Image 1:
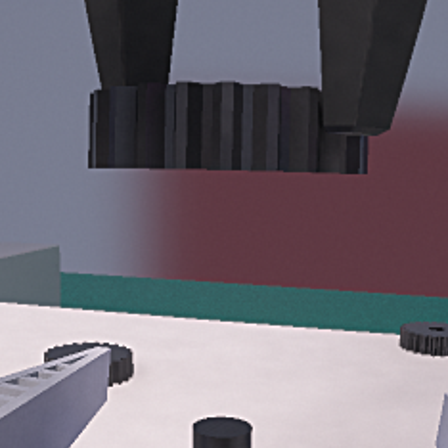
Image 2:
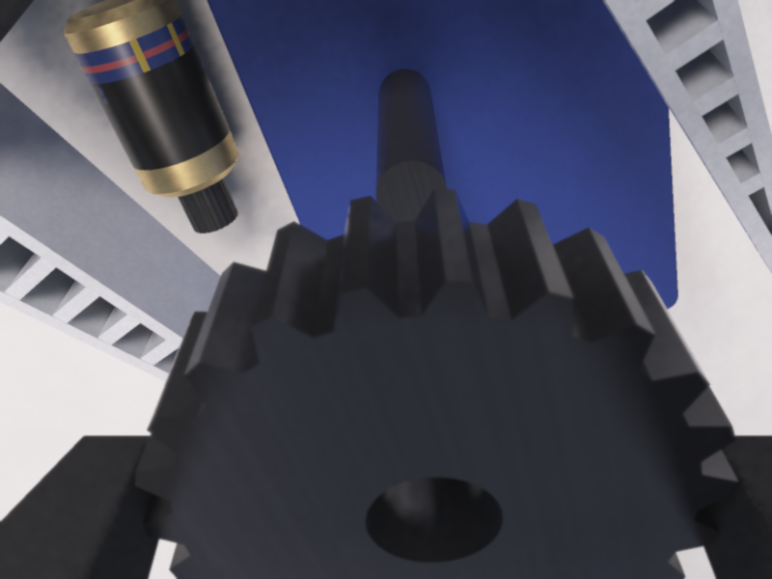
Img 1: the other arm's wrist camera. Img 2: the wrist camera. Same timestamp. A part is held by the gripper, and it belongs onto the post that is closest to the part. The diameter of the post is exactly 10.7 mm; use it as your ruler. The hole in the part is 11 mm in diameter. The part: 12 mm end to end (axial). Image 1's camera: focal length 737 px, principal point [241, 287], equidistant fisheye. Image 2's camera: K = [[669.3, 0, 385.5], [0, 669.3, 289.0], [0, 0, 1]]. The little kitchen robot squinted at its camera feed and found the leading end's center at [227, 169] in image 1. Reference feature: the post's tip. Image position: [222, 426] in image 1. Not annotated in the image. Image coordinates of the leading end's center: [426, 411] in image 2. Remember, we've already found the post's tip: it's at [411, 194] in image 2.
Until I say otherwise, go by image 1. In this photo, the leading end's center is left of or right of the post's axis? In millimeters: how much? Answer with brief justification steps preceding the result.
Leading end at [227, 169], post at [222, 426]
Gap along the axis ≈ 45.0 mm
Pushed straight on, it lands at [222, 426]
Its miss has a component of 0.0 px right
Scale that way ≈ 5.62 px/mm
Offset = 0.0 / 5.62 = 0.0 mm
Answer: 0.0 mm
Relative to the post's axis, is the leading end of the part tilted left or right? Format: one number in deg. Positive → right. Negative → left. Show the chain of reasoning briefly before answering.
Leading end at [227, 169]
10 mm back along its center line: [229, 110]
If it were straight, that would be at [229, 110]
The difference has a component of 0.0 px right
At about 6.0 px/mm, that's 0.0 / 6.0 = 0.0 mm
Its tail end leans asin(0.0 / 10) = 0° that way
Answer: 0
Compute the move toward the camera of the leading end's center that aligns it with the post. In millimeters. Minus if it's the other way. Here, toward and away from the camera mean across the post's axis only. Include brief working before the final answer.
Image 1: leading end at [227, 169], post at [222, 426]
Image 2: leading end at [426, 411], post at [411, 194]
Let g be the gap along the axis, d the offset away from image 1's camera, and s the offset to the right in image 1
s ≈ 0.0 mm
In image 1 it looks 42.3 mm out along the axis: 0.94 g + 0.35 d = 42.3
In image 2 it looks 0.0 mm across the axis (right is positive): 0.66 d - 0.75 s = 0.0
Solving: g = 45.0 mm, d = 0.0 mm
Answer: 0.0
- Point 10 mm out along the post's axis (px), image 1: [223, 372]
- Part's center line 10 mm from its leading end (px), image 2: [432, 499]
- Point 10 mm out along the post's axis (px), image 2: [413, 227]
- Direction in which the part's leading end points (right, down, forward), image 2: [0.00, -0.57, 0.82]
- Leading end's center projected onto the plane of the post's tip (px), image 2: [411, 194]
